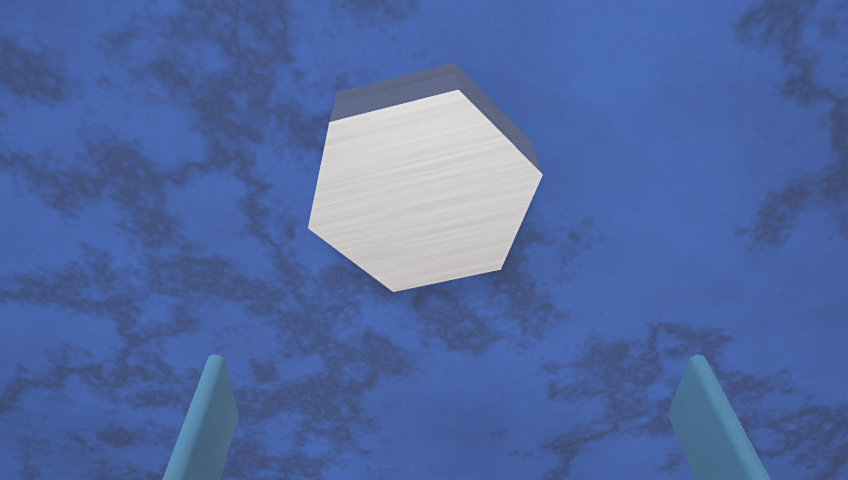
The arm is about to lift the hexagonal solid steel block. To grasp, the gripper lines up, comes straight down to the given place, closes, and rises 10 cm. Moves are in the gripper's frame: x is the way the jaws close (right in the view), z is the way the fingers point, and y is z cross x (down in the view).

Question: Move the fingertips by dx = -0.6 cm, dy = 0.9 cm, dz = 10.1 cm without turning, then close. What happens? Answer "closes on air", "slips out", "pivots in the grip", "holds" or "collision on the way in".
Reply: holds

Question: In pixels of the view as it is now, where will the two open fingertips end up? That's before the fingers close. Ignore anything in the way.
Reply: (287, 184) and (552, 186)

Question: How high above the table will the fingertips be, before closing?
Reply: 1.4 cm

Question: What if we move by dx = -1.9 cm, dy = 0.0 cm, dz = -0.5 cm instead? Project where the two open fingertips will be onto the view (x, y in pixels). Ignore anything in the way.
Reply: (132, 403) and (593, 403)

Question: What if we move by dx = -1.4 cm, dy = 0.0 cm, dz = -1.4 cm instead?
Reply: (139, 441) and (628, 440)

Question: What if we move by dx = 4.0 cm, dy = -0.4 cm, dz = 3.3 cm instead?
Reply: (418, 275) and (787, 277)

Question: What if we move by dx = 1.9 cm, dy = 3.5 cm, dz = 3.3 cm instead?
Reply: (344, 380) and (668, 380)
